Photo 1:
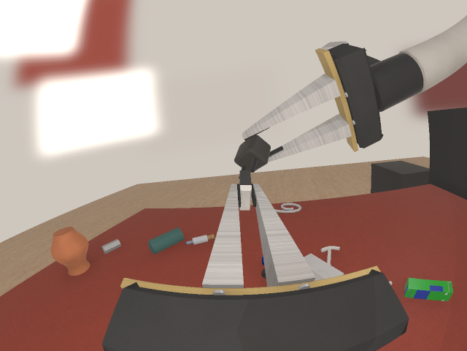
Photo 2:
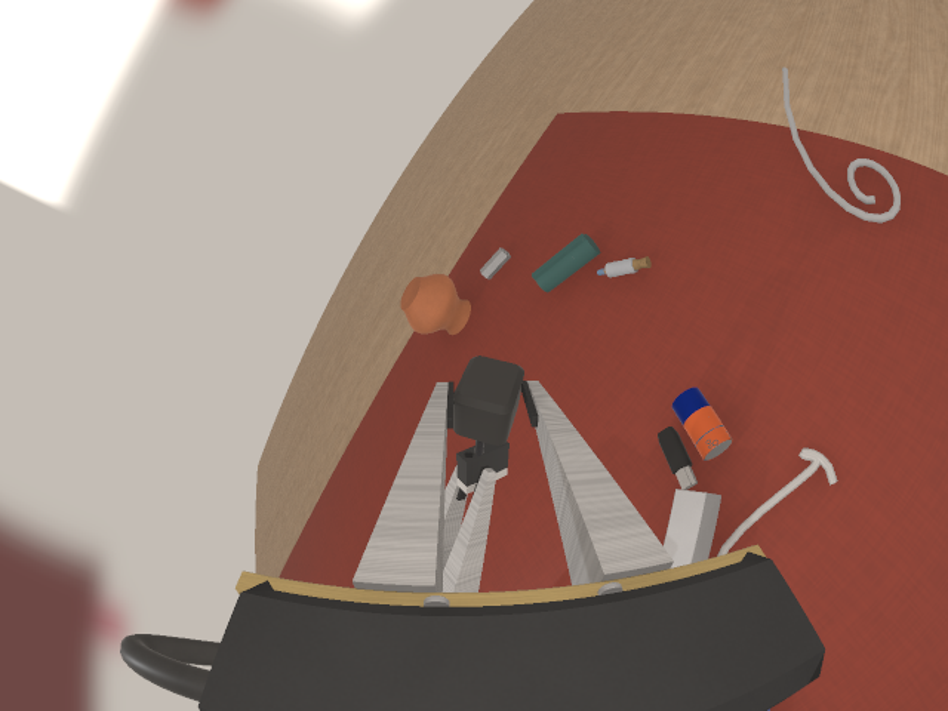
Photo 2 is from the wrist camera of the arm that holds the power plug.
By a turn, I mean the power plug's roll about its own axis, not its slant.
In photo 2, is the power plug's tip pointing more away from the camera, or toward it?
Away
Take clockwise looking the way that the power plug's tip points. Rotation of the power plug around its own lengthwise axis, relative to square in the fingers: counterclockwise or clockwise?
Clockwise
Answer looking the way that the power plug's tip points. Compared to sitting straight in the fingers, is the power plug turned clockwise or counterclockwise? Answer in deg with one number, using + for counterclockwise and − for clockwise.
-19.3
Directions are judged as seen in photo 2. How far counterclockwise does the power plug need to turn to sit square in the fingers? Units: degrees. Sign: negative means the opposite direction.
19.3
